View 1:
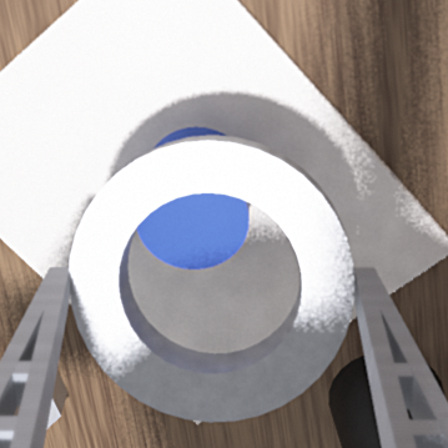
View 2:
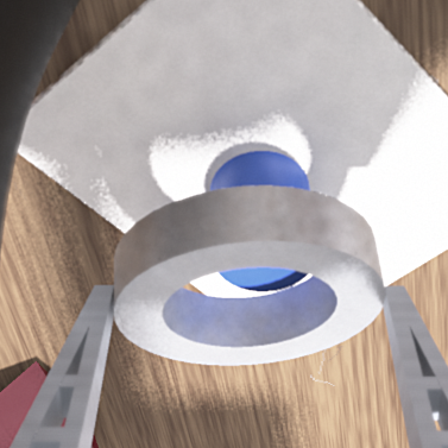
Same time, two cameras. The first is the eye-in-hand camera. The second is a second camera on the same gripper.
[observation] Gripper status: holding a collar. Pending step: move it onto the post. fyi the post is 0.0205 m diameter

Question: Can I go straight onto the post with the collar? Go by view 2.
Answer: Not yet. Tilt the collar's tail end 17° nearer to the camera, pivoting on its leading end. Shift the collar 3.8 mm to the right and 6.0 mm further from the camera. Then push it straight on.
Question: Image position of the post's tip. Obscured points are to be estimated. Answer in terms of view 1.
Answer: [192, 220]
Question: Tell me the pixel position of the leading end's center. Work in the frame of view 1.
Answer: [213, 268]
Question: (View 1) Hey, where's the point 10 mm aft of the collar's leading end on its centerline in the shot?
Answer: [209, 283]
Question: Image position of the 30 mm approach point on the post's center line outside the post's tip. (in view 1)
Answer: [180, 313]
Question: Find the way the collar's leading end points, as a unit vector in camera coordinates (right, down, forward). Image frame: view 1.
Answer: [0.12, -0.10, 0.99]
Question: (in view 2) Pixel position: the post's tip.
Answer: [265, 254]
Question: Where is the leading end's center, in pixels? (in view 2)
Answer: [244, 258]
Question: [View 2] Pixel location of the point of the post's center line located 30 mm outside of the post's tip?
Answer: [276, 379]
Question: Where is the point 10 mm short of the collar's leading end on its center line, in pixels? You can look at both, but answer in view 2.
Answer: [249, 308]
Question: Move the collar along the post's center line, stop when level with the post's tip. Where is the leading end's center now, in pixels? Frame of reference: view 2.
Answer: [243, 231]
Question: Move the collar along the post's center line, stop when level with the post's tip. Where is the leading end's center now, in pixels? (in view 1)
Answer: [215, 248]
